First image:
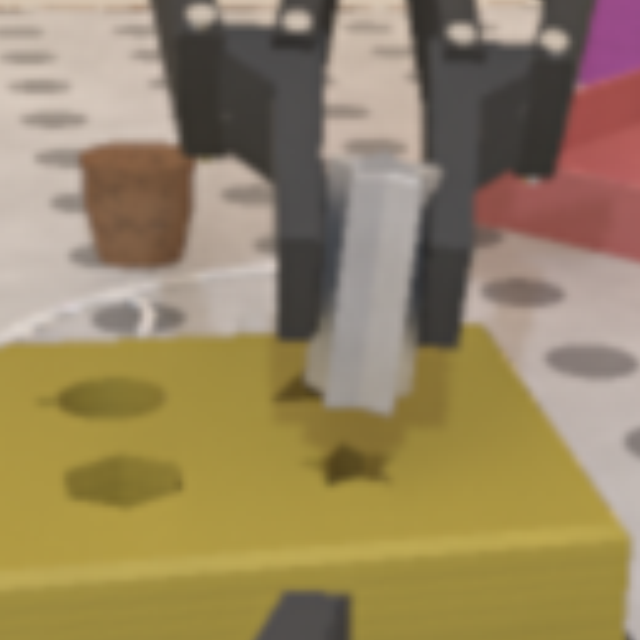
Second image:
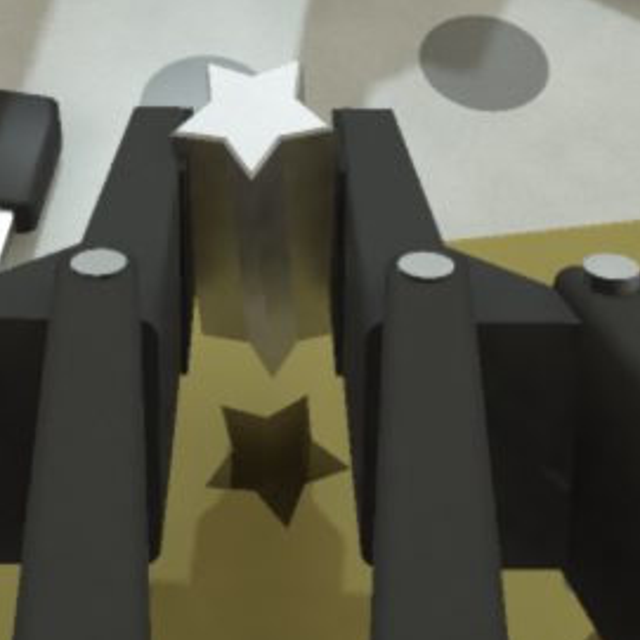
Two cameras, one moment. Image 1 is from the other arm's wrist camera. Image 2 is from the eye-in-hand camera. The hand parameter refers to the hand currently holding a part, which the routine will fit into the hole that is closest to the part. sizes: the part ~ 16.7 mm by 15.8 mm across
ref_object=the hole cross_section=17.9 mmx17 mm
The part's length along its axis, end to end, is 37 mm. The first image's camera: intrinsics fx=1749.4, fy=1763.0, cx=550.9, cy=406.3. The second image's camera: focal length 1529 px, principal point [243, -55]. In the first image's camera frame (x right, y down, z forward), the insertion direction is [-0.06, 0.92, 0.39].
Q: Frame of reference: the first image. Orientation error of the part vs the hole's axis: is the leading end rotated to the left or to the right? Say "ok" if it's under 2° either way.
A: Left
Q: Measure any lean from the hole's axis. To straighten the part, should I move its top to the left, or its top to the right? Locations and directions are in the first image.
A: Top to the left
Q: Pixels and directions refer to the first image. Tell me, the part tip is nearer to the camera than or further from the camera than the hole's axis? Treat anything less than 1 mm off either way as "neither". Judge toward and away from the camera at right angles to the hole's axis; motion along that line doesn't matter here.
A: Nearer
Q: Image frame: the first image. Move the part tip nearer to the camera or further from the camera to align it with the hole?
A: Further
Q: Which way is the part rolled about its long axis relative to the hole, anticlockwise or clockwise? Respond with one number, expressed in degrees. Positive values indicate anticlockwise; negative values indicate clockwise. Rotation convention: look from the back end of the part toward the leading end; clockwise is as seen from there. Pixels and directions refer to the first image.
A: -10
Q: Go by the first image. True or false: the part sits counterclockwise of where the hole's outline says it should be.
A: False.
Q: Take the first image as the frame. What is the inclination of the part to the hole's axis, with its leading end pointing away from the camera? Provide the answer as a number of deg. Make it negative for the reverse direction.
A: 0
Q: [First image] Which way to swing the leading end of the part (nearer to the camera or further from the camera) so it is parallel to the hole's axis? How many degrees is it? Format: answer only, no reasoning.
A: 0°
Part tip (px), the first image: [357, 396]
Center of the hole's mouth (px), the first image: [350, 465]
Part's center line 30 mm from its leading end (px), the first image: [380, 212]
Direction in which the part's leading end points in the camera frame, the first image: [-0.16, 0.92, 0.37]
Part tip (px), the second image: [273, 315]
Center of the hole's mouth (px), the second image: [274, 455]
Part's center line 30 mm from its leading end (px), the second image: [257, 155]
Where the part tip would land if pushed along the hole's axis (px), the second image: [267, 387]
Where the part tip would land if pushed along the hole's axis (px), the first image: [356, 489]
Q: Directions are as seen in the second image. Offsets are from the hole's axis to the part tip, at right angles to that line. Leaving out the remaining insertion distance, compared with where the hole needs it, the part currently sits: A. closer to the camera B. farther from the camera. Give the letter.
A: B
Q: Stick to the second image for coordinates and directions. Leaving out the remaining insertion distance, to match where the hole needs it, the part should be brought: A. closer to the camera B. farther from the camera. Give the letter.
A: A
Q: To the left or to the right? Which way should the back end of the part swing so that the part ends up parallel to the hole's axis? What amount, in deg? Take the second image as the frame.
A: Right, 6°
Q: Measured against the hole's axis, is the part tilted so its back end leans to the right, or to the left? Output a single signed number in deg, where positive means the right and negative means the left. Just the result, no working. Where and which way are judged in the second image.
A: -6
